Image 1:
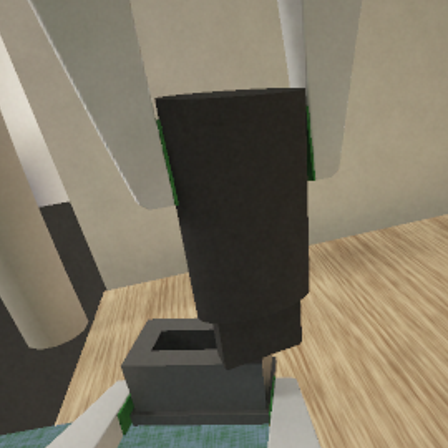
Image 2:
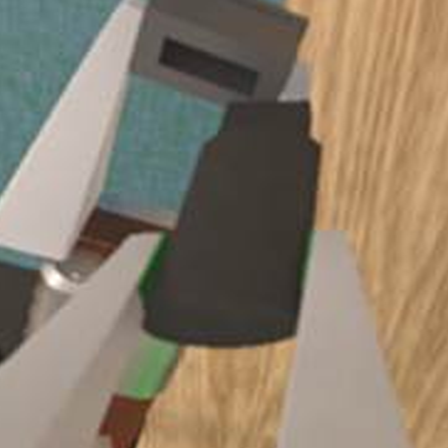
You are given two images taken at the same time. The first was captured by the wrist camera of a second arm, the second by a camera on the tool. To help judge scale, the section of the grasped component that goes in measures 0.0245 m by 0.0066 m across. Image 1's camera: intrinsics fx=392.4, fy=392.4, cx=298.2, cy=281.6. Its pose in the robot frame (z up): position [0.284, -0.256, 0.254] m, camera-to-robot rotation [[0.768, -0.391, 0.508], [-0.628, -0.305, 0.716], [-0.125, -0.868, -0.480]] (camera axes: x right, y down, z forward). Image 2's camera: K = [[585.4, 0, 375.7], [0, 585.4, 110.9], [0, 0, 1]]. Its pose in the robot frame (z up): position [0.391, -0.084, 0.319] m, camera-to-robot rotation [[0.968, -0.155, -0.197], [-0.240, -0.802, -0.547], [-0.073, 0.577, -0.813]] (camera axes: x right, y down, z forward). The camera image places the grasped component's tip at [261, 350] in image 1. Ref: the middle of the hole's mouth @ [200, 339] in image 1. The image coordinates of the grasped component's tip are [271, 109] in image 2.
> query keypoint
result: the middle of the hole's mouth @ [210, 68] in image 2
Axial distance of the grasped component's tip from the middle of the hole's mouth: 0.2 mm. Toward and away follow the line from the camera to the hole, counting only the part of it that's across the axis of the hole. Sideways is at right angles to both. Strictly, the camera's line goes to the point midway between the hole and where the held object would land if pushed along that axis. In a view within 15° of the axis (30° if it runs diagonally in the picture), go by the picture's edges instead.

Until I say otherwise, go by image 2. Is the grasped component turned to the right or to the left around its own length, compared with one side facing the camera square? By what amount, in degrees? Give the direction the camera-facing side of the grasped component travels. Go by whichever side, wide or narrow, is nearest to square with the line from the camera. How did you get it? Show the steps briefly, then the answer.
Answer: Across its leading end, its midline runs from [231, 110] to [310, 107]
Square to the camera, that would run from [231, 100] to [309, 117]
So it's rolled about 18° to the left
Final answer: 18° left
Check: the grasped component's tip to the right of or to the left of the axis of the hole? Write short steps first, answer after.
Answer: Leading end at [271, 109], hole at [210, 68]
Gap along the axis ≈ 0.2 mm
Pushed straight in, it lands at [271, 108]
Its miss has a component of 69.2 px to the right
Scale that way ≈ 3.58 px/mm
Offset = 69.2 / 3.58 = 19.3 mm
Final answer: right
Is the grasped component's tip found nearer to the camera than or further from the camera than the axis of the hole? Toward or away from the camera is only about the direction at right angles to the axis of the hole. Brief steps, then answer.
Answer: Image 2: leading end at [271, 109], hole at [210, 68]
Image 1: leading end at [261, 350], hole at [200, 339]
Let g be the gap along the axis, d the offset away from image 2's camera, and s the offset to the right in image 2
s ≈ 19.3 mm
In image 2 it looks 4.9 mm out along the axis: 0.61 g + 0.79 d - 0.07 s = 4.9
In image 1 it looks -7.3 mm out along the axis: 0.8 g - 0.58 d - 0.15 s = -7.3
Solving: g = 0.1 mm, d = 7.8 mm
Final answer: further
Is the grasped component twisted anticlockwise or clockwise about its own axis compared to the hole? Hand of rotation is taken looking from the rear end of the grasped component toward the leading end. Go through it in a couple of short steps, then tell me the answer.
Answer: Across its leading end, its midline runs from [231, 110] to [310, 107]
Matched to the hole, that would run from [232, 95] to [307, 122]
So it's rolled about 28° anticlockwise
Final answer: anticlockwise
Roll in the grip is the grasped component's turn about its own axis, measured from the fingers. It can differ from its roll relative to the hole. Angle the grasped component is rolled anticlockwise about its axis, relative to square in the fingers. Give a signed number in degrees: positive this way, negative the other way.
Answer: 0
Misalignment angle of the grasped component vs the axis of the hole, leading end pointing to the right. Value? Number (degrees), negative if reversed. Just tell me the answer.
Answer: 0
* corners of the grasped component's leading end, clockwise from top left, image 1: [220, 357], [290, 333], [300, 344], [227, 370]
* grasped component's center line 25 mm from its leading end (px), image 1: [253, 278]
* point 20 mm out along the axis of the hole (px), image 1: [189, 285]
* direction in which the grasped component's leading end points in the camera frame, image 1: [0.03, 0.86, 0.50]
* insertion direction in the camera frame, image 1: [0.03, 0.86, 0.50]
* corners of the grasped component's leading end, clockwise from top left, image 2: [229, 101], [309, 99], [311, 116], [233, 118]
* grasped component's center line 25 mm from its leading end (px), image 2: [257, 168]
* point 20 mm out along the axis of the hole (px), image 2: [193, 113]
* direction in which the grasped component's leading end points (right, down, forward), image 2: [0.00, -0.63, 0.78]
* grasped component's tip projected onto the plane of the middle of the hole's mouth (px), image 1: [261, 351]
